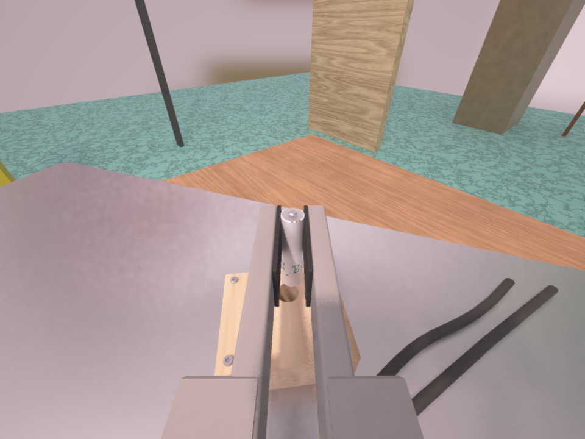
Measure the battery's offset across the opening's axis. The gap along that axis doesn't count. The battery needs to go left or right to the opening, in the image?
Left
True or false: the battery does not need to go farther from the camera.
True
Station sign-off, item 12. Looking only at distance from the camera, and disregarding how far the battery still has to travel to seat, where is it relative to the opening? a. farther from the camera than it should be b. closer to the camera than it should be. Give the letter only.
a
